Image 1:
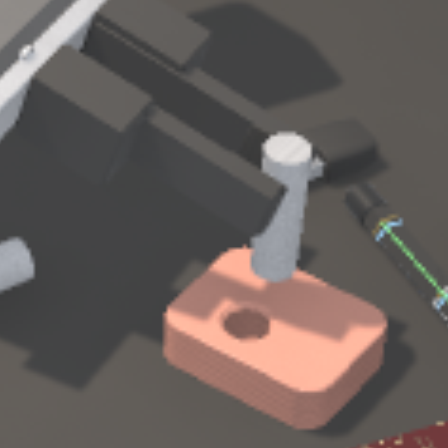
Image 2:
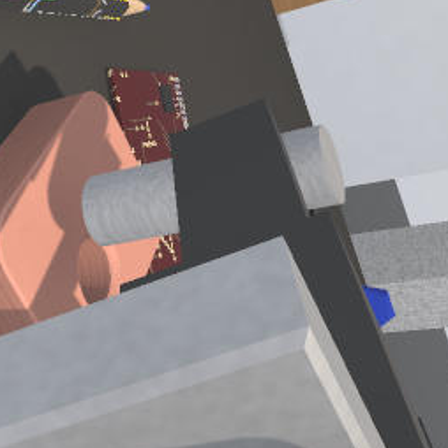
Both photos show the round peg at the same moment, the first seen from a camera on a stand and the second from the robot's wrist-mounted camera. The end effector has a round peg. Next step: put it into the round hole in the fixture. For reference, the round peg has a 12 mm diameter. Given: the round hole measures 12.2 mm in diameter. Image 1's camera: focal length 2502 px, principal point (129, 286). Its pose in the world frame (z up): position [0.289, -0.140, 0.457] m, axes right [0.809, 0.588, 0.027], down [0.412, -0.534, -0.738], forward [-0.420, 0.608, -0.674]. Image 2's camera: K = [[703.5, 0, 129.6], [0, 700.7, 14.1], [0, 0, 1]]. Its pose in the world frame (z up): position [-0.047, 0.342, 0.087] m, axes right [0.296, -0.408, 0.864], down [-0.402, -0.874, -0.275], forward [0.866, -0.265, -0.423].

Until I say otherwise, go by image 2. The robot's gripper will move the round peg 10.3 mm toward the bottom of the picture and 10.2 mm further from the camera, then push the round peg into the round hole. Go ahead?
Yes. It's already straight, so go ahead.

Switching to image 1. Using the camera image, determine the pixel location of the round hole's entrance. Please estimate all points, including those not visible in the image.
(247, 321)

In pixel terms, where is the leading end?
(273, 265)

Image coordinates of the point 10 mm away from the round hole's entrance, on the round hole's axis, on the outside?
(249, 292)

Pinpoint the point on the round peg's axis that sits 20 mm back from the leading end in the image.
(280, 209)

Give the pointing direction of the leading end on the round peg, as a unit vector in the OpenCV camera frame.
[-0.05, 0.72, 0.69]

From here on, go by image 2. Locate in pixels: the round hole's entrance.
(100, 271)

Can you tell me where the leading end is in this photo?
(100, 210)

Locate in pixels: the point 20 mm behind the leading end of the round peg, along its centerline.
(206, 188)

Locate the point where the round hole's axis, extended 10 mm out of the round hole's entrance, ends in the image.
(147, 264)

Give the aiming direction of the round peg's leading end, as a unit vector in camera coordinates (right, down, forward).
[-0.88, 0.28, 0.39]

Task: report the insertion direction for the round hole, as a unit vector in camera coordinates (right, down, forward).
[-0.86, 0.27, 0.42]

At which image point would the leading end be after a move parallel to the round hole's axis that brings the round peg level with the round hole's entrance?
(62, 217)

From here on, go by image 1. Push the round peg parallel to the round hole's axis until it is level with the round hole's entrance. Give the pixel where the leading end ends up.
(271, 288)

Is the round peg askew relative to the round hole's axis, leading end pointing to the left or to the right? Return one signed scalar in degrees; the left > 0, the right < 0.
+2

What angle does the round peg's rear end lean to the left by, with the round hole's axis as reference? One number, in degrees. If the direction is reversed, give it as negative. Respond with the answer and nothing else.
-2
